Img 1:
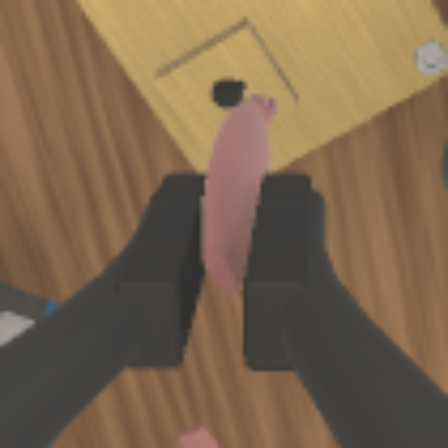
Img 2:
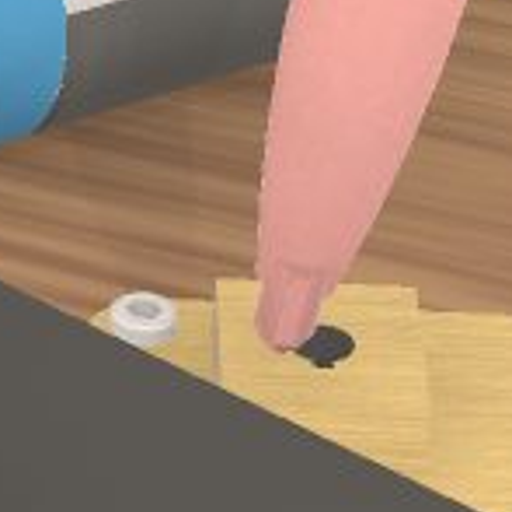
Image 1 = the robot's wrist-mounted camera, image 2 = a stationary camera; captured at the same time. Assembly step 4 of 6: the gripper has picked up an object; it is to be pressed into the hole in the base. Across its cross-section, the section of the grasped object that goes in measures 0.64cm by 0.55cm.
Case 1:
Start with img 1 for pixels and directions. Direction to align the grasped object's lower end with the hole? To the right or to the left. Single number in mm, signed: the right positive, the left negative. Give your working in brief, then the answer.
Tip at (258, 106), hole at (227, 93)
Gap along the axis ≈ 3.2 mm
Pushed straight in, it lands at (258, 100)
Its miss has a component of 31.3 px to the right
Scale that way ≈ 5.52 px/mm
Offset = 31.3 / 5.52 = 5.7 mm
So: -5.7
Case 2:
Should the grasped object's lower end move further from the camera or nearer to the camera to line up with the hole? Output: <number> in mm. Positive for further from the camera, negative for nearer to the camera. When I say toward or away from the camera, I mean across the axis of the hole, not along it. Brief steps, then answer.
Img 1: tip at (258, 106), hole at (227, 93)
Img 2: tip at (279, 336), hole at (321, 343)
Let g be the gap along the axis, d the offset away from img 1's camera, and s the offset to the right in img 1
s ≈ 5.7 mm
In img 1 it looks 2.1 mm out along the axis: 0.37 g + 0.93 d - 0.04 s = 2.1
In img 2 it looks 0.2 mm out along the axis: 0.84 g + 0.24 d - 0.49 s = 0.2
Solving: g = 3.2 mm, d = 1.2 mm
So: -1.2
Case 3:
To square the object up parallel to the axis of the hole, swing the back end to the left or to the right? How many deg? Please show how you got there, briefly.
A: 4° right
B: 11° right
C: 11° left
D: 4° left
Tip at (258, 106)
50 mm back along its center line: (235, 202)
If it were straight, that would be at (262, 246)
The difference has a component of 27.1 px to the left
At about 7.33 px/mm, that's 27.1 / 7.33 = 3.7 mm
Its back end leans asin(3.7 / 50) = 4° that way, so its tip points to the right
So: A
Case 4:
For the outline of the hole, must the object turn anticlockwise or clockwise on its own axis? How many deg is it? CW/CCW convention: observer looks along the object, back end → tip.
Anticlockwise, 4°
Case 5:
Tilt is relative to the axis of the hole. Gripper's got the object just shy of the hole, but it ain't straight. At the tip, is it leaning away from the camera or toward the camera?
Away
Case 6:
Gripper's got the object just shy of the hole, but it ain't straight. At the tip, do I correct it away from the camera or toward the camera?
Toward
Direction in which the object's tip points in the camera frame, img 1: [0.00, -0.35, 0.94]
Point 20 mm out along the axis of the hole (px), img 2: (343, 146)
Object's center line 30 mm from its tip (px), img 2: (366, 38)
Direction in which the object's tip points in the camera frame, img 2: [-0.15, 0.80, 0.58]
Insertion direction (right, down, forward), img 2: [0.00, 0.82, 0.57]
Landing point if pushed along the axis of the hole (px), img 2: (276, 367)
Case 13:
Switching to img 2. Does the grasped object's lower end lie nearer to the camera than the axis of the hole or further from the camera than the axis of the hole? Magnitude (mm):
Nearer, 4.5 mm
